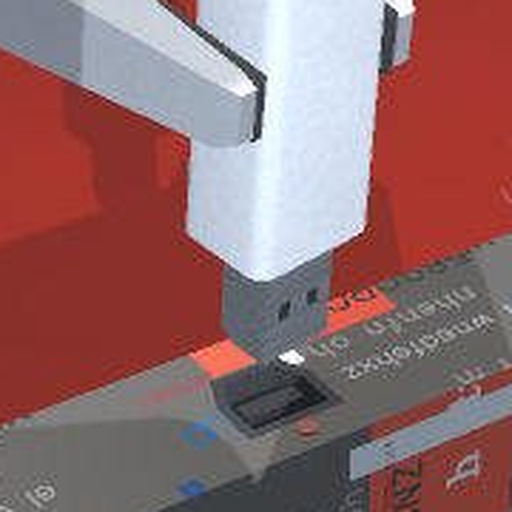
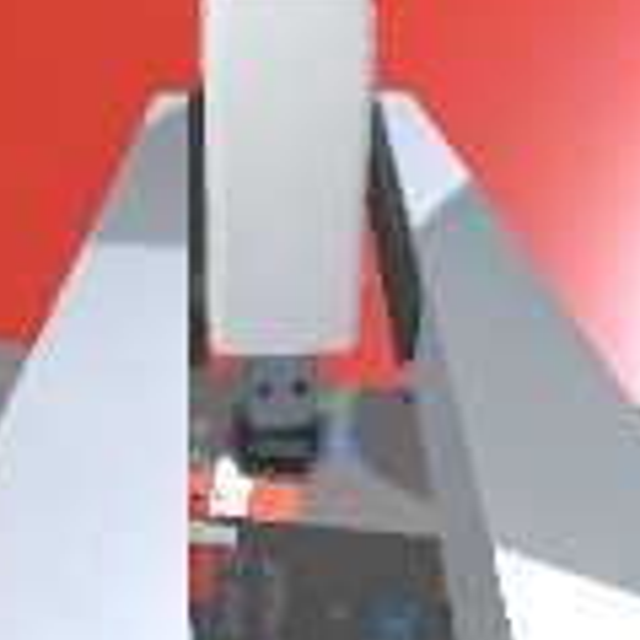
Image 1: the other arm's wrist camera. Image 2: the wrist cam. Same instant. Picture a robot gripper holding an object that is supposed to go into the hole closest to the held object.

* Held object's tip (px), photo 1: [268, 331]
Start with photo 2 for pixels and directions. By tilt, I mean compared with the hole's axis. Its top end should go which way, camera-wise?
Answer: Toward the camera.
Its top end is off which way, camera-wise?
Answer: Away from the camera.
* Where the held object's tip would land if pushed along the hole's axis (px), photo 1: [269, 394]
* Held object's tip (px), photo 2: [279, 402]
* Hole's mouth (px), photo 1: [270, 395]
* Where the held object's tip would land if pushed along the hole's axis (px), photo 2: [277, 444]
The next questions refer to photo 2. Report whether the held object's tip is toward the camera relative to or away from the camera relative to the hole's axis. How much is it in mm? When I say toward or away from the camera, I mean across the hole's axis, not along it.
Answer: 0 mm
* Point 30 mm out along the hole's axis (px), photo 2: [284, 249]
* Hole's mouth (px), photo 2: [278, 443]
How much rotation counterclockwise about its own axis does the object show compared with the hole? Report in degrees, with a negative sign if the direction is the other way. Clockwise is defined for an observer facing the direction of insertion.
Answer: 10.1
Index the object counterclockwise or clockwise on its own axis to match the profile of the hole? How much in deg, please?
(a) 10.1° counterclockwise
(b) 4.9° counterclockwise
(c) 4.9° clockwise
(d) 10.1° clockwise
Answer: d
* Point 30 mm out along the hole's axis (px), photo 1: [267, 130]
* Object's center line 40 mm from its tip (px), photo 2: [285, 79]
